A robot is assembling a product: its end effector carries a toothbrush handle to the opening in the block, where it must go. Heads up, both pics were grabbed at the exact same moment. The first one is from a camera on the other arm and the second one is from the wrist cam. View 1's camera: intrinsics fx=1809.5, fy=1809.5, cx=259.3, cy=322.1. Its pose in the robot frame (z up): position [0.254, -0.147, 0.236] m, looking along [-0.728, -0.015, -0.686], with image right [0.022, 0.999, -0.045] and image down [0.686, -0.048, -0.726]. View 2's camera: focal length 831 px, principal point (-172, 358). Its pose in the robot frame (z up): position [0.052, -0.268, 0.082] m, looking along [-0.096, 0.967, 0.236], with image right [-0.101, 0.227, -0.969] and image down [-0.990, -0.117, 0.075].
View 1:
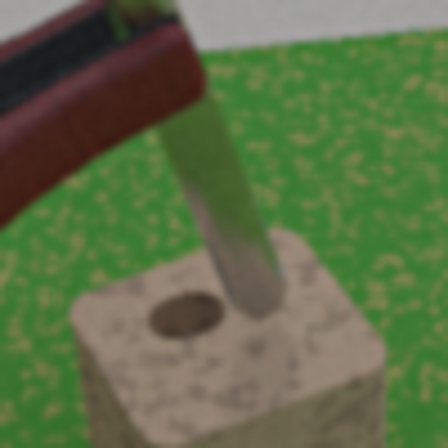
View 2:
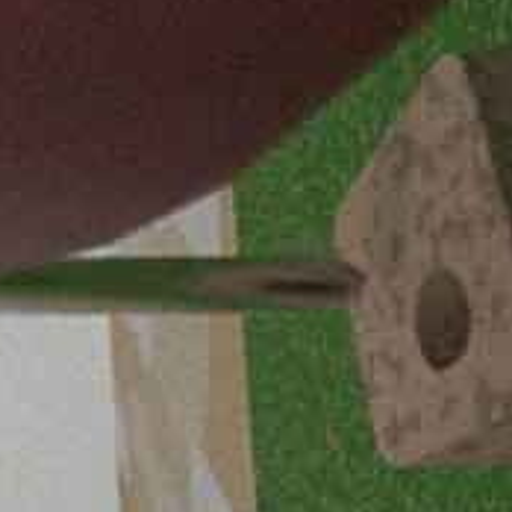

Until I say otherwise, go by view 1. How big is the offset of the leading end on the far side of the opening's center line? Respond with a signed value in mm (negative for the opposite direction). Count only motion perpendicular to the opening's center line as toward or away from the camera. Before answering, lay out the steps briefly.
View 1: leading end at (264, 307), opening at (186, 315)
View 2: leading end at (349, 284), opening at (440, 320)
Let g be the gap along the axis, d the offset away from view 1's camera, and s the offset to the right in view 1
s ≈ 12.5 mm
In view 1 it looks 0.0 mm out along the axis: 0.73 g + 0.68 d - 0.02 s = 0.0
In view 2 it looks -5.4 mm across the axis (down is positive): 1.0 d - 0.06 s = -5.4
Solving: g = 4.7 mm, d = -4.6 mm
Answer: -4.6
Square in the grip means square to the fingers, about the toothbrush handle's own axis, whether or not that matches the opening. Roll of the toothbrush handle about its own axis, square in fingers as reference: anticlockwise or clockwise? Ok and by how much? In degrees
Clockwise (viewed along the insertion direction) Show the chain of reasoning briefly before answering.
Across its leading end, its midline runs from (247, 313) to (282, 302)
Square in the fingers, that would run from (248, 316) to (280, 298)
So it's rolled about 17° clockwise
Answer: Clockwise, 17°
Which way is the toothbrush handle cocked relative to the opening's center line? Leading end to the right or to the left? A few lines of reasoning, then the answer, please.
Leading end at (264, 307)
30 mm back along its center line: (211, 176)
If it were straight, that would be at (256, 157)
The difference has a component of 46.2 px to the left
At about 6.84 px/mm, that's 46.2 / 6.84 = 6.8 mm
Its back end leans asin(6.8 / 30) = 13° that way, so its leading end points to the right
Answer: Right
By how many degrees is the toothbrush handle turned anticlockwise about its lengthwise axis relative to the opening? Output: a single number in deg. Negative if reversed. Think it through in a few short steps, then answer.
Across its leading end, its midline runs from (247, 313) to (282, 302)
Matched to the opening, that would run from (248, 316) to (280, 298)
So it's rolled about 17° clockwise
Answer: -17
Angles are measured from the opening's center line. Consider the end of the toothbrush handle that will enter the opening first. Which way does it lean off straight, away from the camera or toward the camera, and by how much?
Away from the camera, 5°
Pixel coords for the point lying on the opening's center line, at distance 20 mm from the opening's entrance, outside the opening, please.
(177, 220)
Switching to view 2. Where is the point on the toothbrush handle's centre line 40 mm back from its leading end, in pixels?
(35, 286)
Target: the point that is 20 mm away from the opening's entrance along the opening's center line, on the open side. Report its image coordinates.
(246, 334)
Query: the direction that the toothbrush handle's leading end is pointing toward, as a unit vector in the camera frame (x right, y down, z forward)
[1.00, -0.01, -0.01]
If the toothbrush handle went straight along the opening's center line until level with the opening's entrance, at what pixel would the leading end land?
(390, 281)
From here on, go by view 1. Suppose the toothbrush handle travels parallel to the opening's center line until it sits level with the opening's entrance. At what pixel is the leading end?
(266, 328)
